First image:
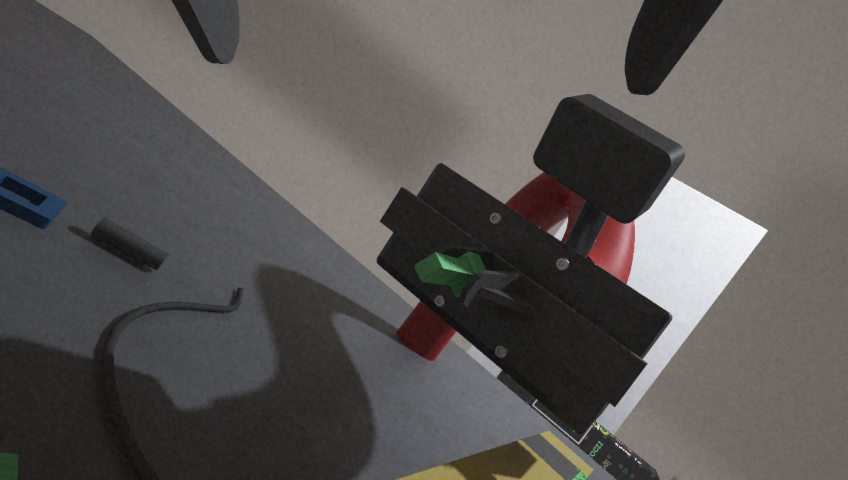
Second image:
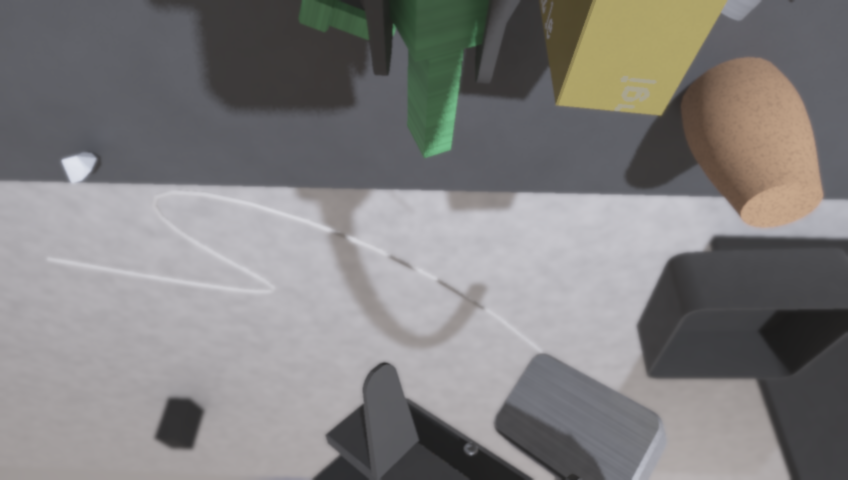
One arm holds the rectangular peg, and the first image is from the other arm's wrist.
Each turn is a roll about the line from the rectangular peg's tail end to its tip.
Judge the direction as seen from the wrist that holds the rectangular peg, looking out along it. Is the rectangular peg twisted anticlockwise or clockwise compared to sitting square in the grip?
anticlockwise
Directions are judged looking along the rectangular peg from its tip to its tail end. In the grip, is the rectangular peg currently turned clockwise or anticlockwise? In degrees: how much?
clockwise, 26.3 degrees
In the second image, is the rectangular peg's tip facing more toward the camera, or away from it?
away
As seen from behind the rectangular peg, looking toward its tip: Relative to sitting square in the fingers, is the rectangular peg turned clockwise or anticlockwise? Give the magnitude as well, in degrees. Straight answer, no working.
anticlockwise, 26.3 degrees
